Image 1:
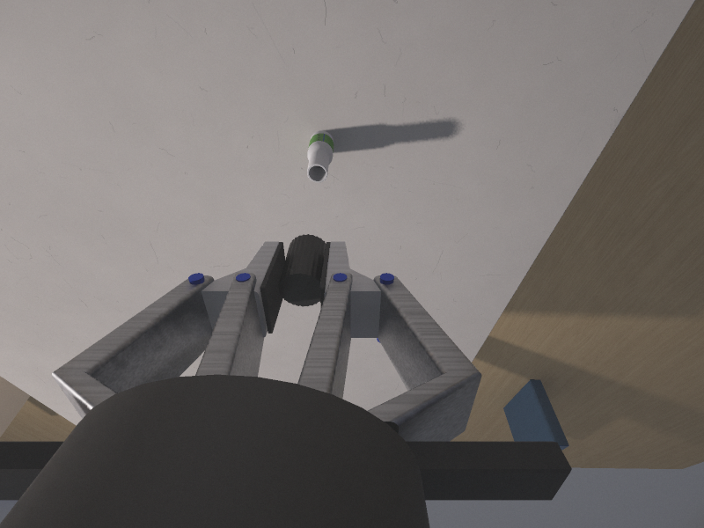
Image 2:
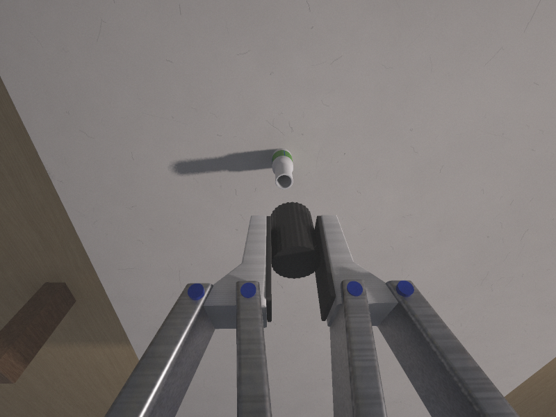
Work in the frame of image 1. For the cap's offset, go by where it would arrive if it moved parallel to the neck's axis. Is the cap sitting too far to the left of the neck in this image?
No
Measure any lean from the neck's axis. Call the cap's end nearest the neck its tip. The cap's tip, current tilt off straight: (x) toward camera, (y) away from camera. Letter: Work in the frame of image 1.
y
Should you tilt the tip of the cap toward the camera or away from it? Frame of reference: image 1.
toward
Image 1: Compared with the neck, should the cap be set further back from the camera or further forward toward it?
Further forward
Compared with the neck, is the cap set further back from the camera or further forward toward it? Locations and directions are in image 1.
Further back
